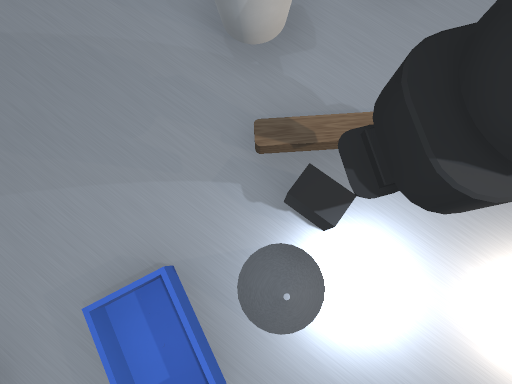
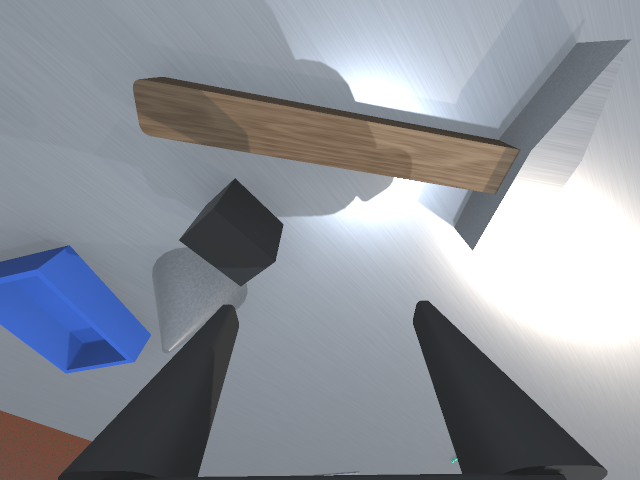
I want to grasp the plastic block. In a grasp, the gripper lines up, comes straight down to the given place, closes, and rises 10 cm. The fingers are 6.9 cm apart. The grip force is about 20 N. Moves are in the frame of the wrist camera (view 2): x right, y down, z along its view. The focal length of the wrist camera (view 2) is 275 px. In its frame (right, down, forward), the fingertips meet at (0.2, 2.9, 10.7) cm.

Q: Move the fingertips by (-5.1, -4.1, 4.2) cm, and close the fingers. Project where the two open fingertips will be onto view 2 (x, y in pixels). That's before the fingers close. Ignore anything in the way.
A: (165, 218) and (292, 215)

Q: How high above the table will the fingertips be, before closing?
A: 1.8 cm

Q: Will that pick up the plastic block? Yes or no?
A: Yes
